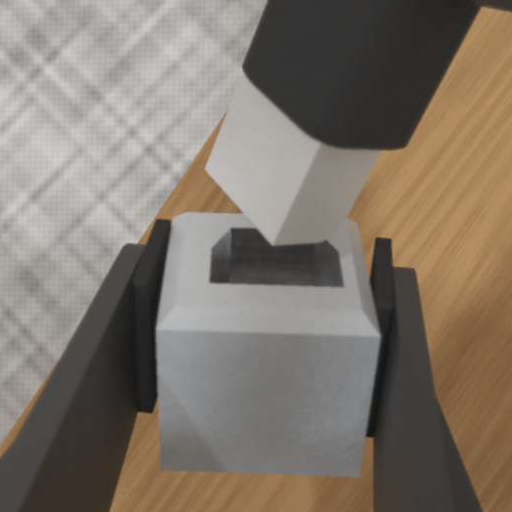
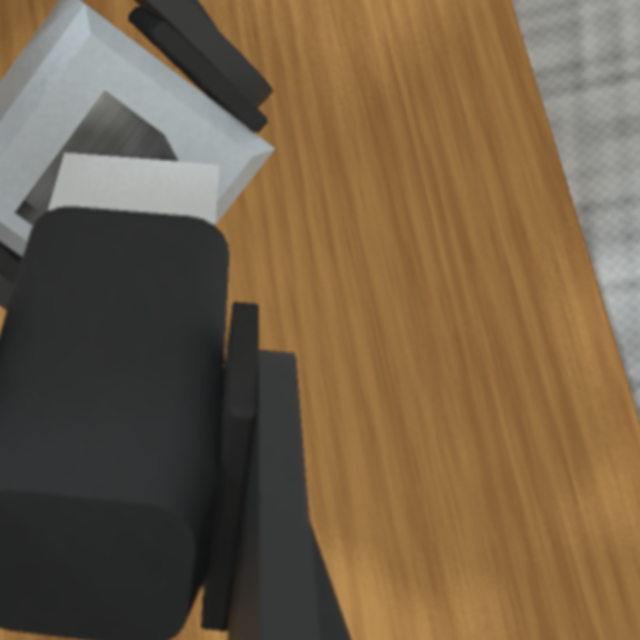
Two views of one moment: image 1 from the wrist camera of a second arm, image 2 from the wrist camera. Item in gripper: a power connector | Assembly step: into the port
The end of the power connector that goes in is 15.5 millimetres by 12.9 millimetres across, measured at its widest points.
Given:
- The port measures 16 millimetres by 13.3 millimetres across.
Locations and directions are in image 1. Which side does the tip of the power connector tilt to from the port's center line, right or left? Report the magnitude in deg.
left, 19.0°

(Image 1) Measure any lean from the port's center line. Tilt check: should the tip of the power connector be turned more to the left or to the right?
right

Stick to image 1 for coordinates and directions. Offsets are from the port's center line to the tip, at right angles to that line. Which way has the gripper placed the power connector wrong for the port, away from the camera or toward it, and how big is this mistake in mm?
Away from the camera, 2.9 mm.

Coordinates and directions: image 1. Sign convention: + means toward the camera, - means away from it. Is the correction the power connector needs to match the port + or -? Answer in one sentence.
The correction is +.

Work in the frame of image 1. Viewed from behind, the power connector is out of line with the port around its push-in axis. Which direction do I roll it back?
Counterclockwise

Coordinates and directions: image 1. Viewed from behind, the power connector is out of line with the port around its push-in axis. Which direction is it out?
Clockwise

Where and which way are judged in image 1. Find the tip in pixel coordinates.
(277, 206)

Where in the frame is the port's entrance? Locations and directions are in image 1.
(275, 255)

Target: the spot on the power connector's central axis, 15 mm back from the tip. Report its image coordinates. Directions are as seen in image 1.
(326, 98)

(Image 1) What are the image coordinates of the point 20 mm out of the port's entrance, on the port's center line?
(284, 103)

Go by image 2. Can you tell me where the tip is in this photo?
(137, 215)

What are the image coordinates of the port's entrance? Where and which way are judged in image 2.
(108, 188)

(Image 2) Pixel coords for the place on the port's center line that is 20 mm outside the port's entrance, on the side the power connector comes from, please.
(134, 230)

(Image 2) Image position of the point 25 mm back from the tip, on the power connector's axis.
(115, 343)

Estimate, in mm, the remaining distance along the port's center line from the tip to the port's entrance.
5.4 mm

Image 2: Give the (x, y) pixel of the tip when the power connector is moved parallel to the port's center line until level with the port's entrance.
(130, 204)

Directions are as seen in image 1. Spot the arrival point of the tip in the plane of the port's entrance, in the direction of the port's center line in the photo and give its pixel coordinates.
(274, 243)

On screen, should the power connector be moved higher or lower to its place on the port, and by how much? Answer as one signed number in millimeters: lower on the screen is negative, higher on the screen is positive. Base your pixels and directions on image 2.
+1.7 mm

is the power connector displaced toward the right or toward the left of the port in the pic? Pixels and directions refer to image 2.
toward the right
